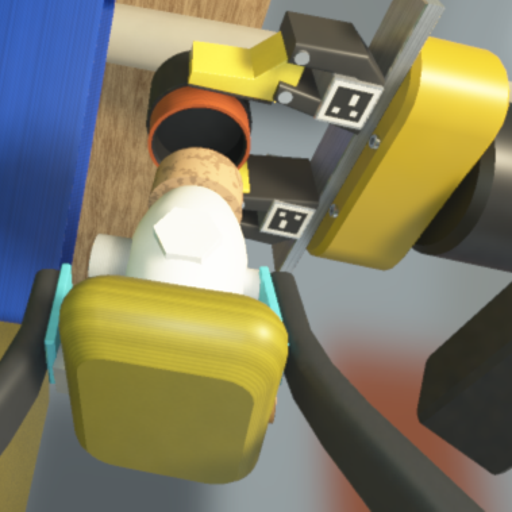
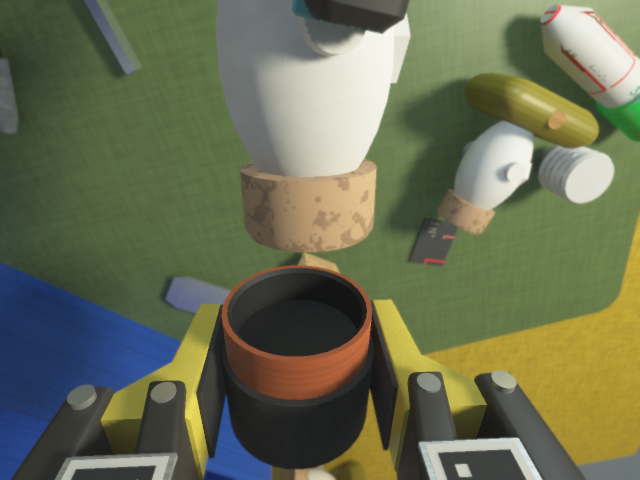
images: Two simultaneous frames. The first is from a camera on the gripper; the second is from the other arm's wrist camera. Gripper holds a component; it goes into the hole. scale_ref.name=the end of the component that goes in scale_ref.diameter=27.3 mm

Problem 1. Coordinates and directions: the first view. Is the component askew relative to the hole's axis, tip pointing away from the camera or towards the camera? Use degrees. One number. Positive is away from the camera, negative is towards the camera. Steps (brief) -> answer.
If it were straight, the component would be seen about 43° from end-on
It's seen about 42° from end-on
Its tail end leans 43 - 42 = 1° towards the camera, so its tip points away from the camera
So: 1

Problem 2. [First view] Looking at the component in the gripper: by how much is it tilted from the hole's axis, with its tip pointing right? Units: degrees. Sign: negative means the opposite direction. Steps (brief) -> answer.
Tip at [198, 180]
50 mm back along its center line: [177, 323]
If it were straight, that would be at [200, 326]
The difference has a component of 22.9 px left
At about 4.27 px/mm, that's 22.9 / 4.27 = 5.4 mm
Its tail end leans asin(5.4 / 50) = 6° that way, so its tip points right
So: 6

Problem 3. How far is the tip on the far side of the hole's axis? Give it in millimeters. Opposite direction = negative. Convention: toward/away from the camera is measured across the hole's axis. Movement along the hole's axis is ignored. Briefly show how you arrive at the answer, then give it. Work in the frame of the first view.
The first view: tip at [198, 180], hole at [198, 146]
The second view: tip at [309, 227], hole at [297, 305]
Let g be the gap along the axis, d the offset away from the first view's camera, and s the offset to the right in the first view
s ≈ -0.1 mm
In the first view it looks 10.6 mm out along the axis: 0.63 g + 0.78 d = 10.6
In the second view it looks 16.5 mm out along the axis: 0.78 g - 0.17 d - 0.6 s = 16.5
Solving: g = 20.4 mm, d = -2.9 mm
So: -2.9
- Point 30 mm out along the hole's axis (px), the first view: [199, 209]
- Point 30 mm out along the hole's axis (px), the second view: [296, 186]
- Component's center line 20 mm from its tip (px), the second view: [307, 131]
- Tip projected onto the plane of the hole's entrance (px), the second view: [308, 302]
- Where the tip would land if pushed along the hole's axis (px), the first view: [198, 139]

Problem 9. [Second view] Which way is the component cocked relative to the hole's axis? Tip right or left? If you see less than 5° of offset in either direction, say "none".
none
